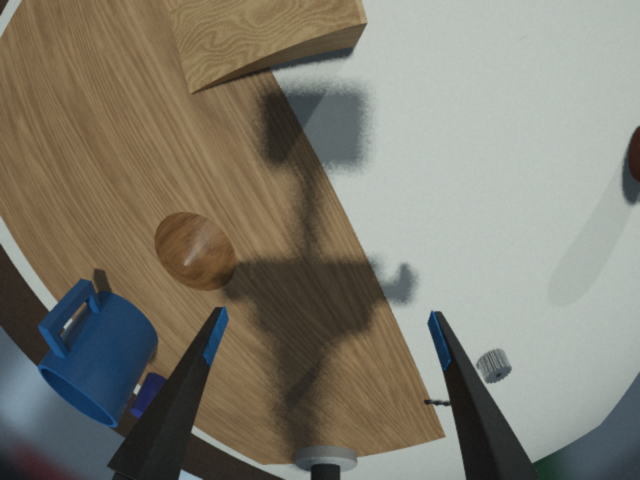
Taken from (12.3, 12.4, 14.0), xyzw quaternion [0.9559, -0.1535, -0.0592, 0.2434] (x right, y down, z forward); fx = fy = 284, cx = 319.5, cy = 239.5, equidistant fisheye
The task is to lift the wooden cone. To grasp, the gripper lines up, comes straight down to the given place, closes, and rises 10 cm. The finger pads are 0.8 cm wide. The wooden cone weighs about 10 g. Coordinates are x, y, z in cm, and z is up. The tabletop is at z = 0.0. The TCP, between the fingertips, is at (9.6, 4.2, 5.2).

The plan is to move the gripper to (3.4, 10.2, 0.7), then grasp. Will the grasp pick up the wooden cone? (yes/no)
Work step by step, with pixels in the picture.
Open fingertips: (127, 201) and (266, 196)
Their height above the table: 0.7 cm
Way in: clear.
Between the pads: nothing. They close 1.7 cm to the side of it.
Answer: no

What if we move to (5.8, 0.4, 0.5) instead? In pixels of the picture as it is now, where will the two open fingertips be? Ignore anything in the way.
(228, 314) and (360, 320)

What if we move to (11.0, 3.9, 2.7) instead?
(268, 277) and (442, 279)

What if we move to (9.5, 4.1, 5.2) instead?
(228, 315) and (428, 319)
